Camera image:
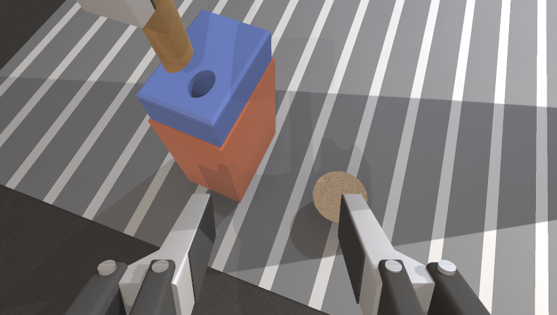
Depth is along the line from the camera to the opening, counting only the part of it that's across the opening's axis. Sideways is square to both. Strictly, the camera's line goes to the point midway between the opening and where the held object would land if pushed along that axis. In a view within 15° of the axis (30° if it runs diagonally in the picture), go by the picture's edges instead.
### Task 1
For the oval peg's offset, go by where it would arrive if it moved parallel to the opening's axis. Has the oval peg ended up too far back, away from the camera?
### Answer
Yes
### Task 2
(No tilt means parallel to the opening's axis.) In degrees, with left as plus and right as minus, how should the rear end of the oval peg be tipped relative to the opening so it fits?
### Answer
-3°
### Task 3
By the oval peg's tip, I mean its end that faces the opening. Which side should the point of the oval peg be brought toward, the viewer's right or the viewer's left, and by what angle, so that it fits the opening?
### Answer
The viewer's left, 3°
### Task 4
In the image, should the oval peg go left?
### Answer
No
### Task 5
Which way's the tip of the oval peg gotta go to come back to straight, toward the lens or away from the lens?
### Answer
Toward
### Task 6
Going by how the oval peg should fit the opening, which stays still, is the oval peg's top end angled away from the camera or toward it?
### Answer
The top end is angled 3 degrees toward the camera.
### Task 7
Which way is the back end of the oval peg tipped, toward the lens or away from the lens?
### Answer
Toward the lens
